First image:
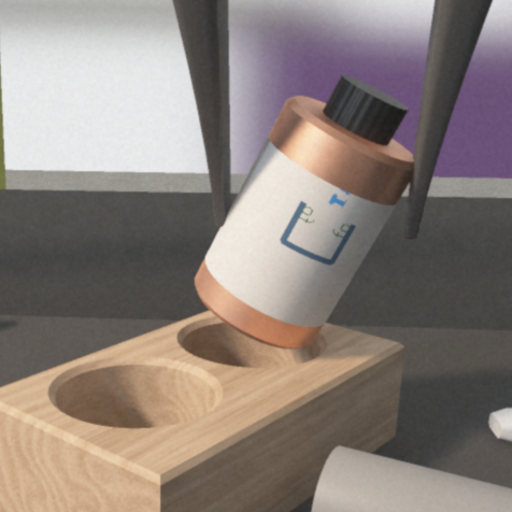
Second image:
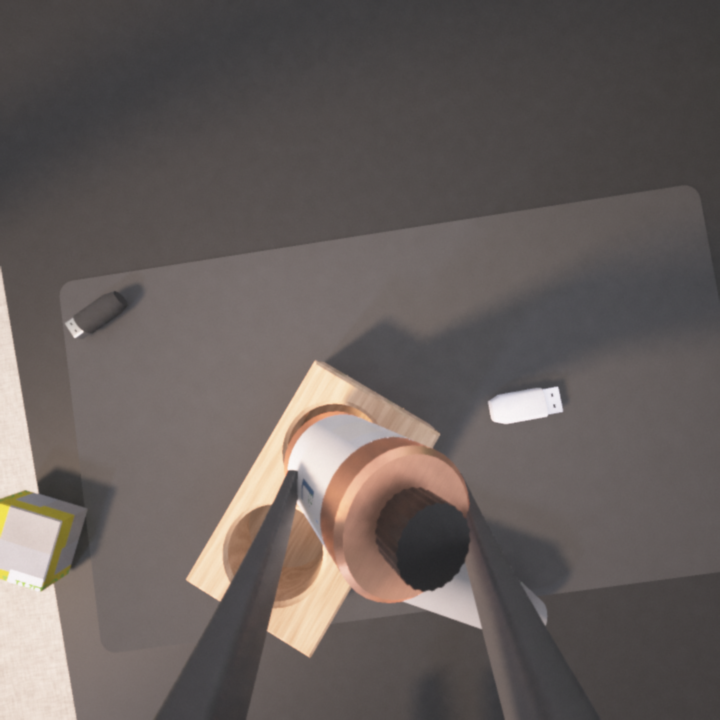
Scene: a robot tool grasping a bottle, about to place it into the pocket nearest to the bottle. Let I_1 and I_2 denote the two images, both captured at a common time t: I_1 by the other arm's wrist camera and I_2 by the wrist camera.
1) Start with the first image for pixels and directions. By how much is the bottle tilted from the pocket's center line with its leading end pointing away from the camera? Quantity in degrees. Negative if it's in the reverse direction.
5
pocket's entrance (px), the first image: (251, 339)
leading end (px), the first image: (252, 311)
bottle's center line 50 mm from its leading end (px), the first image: (324, 183)
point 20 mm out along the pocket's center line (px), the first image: (254, 283)
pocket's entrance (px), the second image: (334, 452)
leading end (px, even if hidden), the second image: (332, 459)
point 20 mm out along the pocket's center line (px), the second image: (329, 462)
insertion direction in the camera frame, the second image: [0.03, 0.03, 1.00]
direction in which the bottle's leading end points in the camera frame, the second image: [-0.39, -0.02, 0.92]
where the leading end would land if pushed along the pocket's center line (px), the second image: (334, 454)
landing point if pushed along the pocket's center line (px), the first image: (251, 340)
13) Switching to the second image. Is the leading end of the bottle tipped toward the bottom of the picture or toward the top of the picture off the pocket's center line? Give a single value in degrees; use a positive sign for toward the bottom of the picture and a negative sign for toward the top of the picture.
-3
